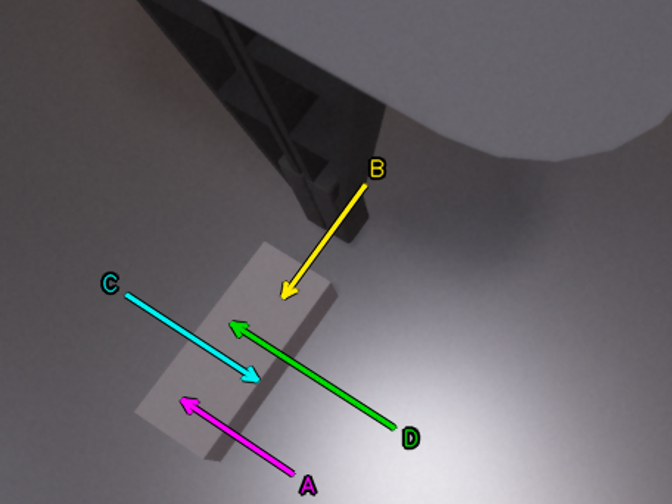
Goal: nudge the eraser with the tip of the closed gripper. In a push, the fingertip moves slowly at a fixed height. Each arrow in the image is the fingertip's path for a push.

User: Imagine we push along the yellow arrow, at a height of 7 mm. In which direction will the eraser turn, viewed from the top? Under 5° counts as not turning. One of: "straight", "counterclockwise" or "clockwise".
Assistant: straight

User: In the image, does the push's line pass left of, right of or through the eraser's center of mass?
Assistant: Through it

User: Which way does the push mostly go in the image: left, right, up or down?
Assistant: down

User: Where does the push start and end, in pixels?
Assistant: From [364, 185] to [283, 296]
